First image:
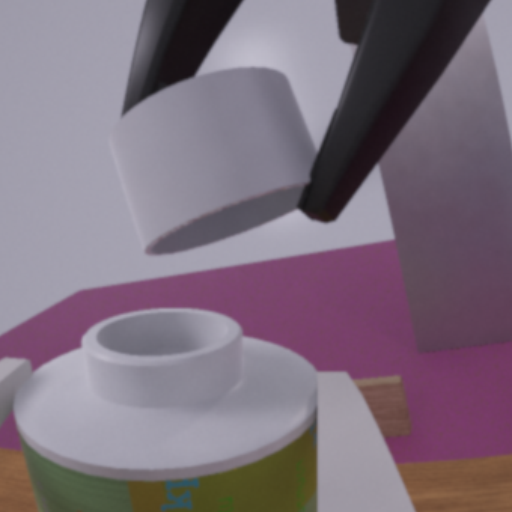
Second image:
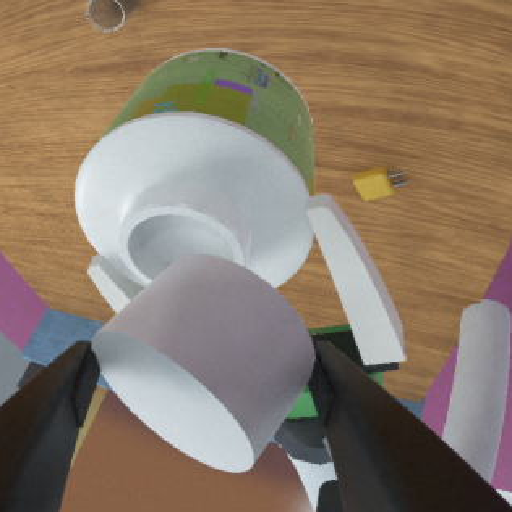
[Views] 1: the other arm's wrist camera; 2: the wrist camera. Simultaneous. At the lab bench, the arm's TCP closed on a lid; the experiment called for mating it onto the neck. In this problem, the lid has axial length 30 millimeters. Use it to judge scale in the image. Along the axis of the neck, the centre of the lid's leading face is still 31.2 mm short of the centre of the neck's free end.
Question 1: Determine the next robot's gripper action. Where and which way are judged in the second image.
Swing the lid's tail end 25° to the right, pivoting on its leading end. Move the lid 21 mm to the left and 10 mm further from the camera. Then slide it straight on.
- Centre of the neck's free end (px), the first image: [161, 331]
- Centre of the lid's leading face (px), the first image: [238, 221]
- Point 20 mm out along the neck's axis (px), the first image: [156, 260]
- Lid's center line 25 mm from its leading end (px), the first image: [206, 132]
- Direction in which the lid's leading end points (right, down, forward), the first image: [0.36, 0.93, -0.07]
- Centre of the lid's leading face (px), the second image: [234, 329]
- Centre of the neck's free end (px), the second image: [180, 256]
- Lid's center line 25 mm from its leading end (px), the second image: [178, 394]
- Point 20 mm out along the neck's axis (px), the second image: [166, 302]
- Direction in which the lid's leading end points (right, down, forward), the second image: [0.58, -0.65, 0.49]
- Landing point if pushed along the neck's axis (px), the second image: [247, 250]
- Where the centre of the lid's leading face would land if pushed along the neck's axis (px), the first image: [241, 338]
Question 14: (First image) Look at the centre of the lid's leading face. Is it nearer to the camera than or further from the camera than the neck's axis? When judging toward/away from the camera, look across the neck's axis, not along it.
Nearer
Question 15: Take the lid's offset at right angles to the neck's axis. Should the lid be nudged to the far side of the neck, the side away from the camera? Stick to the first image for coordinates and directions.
Yes
